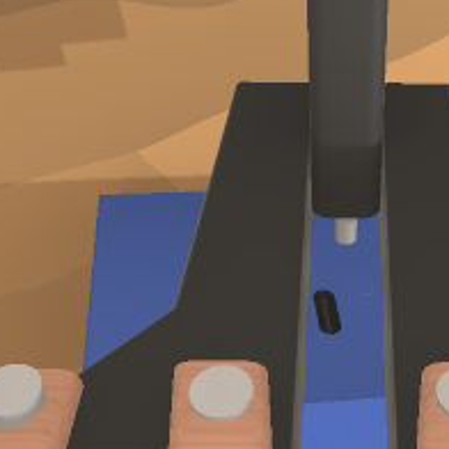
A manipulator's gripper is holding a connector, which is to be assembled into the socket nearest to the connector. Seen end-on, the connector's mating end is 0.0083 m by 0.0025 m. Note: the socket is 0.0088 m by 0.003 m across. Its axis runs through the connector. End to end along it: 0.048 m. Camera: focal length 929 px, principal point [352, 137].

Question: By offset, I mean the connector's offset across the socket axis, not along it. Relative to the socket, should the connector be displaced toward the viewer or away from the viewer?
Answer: Away from the viewer
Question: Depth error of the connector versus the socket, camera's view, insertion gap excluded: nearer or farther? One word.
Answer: nearer
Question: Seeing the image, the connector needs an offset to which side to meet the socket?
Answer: The left
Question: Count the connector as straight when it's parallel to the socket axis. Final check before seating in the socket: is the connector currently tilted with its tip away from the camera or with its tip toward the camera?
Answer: It is tilted with its tip 6° away from the camera.
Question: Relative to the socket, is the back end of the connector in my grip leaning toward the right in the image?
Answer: No
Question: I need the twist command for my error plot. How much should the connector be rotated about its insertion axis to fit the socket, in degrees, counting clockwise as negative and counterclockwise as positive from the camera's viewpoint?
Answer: 10°
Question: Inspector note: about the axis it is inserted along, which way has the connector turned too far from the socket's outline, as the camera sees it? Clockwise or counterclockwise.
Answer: clockwise
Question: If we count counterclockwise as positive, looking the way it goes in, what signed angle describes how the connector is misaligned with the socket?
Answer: -10°
